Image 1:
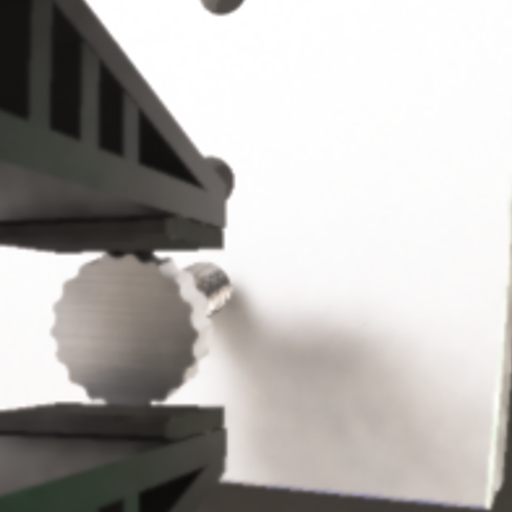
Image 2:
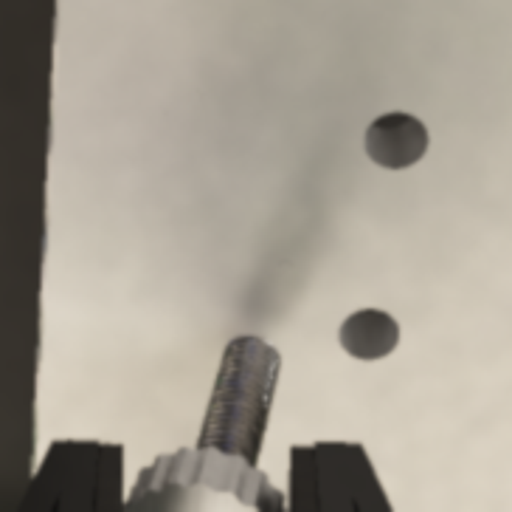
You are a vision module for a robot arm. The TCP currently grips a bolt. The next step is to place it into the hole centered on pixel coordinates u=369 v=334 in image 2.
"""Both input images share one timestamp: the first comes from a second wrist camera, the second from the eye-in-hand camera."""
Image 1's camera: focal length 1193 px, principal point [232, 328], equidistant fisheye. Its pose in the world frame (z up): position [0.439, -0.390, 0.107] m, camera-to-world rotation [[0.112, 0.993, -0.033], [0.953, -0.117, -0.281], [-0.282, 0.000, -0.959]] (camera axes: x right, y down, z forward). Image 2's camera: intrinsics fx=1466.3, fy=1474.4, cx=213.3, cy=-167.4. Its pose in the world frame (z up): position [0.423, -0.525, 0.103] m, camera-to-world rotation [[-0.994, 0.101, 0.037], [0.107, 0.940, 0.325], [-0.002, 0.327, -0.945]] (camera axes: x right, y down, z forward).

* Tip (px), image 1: [206, 286]
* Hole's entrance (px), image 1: [209, 182]
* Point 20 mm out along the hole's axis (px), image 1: [146, 158]
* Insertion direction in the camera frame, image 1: [0.28, 0.00, 0.96]
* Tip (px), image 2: [252, 357]
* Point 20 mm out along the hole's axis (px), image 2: [391, 482]
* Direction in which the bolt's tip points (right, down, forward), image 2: [0.20, -0.32, 0.93]
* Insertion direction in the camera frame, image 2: [0.00, -0.33, 0.95]
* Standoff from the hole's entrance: 2.8 mm
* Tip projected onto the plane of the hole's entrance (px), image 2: [252, 338]
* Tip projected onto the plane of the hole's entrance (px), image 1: [213, 287]

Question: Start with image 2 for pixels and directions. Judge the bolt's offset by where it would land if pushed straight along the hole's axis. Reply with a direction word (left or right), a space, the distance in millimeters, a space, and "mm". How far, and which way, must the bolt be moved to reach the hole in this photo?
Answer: right 11.8 mm

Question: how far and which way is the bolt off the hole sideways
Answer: 11.8 mm left

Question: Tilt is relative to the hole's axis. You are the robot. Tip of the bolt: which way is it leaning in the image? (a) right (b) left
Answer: a

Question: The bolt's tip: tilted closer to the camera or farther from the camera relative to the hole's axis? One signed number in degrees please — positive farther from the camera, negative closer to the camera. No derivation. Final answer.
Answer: 1

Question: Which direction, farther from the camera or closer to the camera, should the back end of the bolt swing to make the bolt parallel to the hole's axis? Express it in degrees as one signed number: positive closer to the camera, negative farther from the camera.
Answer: -1
